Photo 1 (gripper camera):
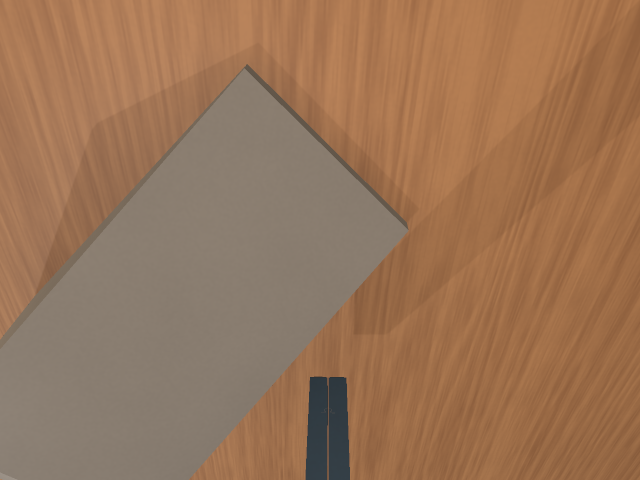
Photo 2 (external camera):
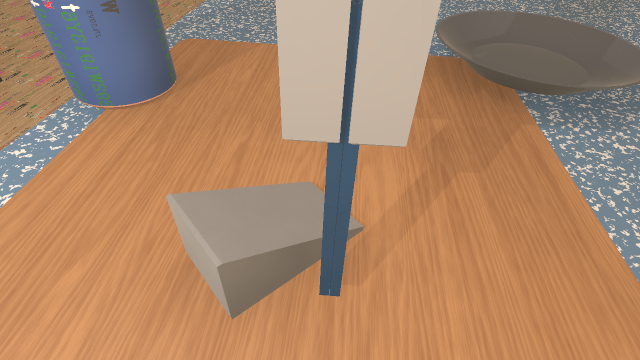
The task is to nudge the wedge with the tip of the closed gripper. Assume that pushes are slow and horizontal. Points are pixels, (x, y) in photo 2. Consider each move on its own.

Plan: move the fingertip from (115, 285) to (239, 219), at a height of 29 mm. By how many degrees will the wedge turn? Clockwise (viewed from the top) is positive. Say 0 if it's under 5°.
0

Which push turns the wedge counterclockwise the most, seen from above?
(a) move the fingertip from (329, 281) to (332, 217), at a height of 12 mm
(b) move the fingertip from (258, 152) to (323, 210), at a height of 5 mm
(a)

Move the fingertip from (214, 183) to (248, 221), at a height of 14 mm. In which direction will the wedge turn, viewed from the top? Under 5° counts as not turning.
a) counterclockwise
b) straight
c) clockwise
b

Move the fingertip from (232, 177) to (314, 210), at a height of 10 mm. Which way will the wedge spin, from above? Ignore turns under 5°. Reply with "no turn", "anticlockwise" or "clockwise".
clockwise

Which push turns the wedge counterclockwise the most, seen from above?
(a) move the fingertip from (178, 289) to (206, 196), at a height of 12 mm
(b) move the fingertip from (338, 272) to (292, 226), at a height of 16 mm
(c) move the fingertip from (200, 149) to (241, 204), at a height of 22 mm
(b)

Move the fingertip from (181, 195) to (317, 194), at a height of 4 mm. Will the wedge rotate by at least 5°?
Yes
